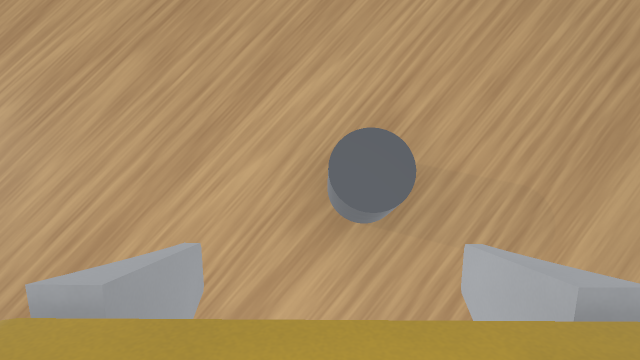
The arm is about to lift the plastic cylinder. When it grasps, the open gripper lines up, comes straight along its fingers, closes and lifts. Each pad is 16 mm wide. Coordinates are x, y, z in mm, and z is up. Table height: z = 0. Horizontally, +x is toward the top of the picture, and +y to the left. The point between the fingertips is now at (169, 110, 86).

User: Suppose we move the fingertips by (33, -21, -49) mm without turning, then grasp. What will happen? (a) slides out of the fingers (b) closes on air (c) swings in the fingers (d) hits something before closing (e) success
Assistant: e

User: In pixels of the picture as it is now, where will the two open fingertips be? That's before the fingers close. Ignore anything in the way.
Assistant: (283, 191) and (467, 192)

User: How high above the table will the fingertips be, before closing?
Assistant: 37 mm

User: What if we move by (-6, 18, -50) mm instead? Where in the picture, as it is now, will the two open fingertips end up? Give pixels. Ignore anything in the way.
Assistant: (194, 280) and (385, 281)

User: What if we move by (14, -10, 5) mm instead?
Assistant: (233, 220) and (497, 220)

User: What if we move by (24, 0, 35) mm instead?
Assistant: (168, 168) and (501, 169)

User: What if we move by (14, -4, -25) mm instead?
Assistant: (233, 229) and (448, 229)

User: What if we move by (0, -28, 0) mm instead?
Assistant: (290, 266) and (551, 267)

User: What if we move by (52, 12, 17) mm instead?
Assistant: (156, 92) and (427, 93)

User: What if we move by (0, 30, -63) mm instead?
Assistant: (177, 266) and (354, 267)
